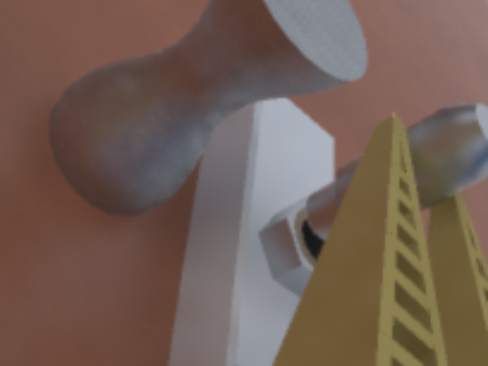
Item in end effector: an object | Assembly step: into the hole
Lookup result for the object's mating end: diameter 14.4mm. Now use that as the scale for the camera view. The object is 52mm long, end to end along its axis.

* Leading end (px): (319,221)
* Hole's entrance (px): (320,241)
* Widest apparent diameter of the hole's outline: 55 px
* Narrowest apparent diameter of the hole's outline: 29 px
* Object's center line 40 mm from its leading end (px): (448,151)
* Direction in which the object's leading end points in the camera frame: [-0.77, 0.43, 0.47]
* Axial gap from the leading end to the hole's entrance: 9 mm
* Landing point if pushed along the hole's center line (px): (294,234)
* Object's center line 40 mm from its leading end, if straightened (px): (451,151)

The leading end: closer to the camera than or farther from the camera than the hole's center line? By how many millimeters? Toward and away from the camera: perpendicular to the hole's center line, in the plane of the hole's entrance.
Closer, 9 mm

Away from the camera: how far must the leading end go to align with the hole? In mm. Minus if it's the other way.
9

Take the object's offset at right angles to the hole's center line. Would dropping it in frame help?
Yes

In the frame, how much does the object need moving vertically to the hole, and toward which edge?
5 mm, toward the bottom edge

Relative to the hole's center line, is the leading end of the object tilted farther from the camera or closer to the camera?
Farther

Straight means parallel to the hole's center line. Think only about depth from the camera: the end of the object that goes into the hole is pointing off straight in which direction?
Away from the camera
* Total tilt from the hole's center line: 3°
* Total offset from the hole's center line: 11 mm
